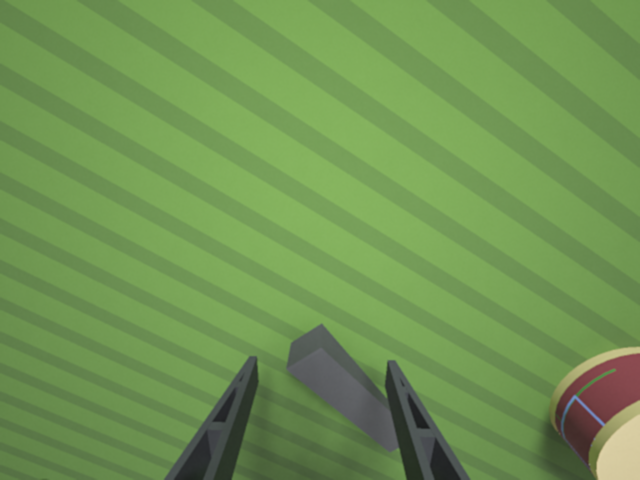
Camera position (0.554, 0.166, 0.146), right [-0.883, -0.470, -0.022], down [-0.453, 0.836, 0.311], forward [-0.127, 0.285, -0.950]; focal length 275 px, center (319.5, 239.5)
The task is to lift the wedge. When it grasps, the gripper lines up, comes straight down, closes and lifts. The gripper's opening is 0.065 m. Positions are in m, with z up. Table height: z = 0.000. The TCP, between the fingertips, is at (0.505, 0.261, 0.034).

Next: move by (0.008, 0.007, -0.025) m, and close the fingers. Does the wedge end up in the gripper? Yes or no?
No
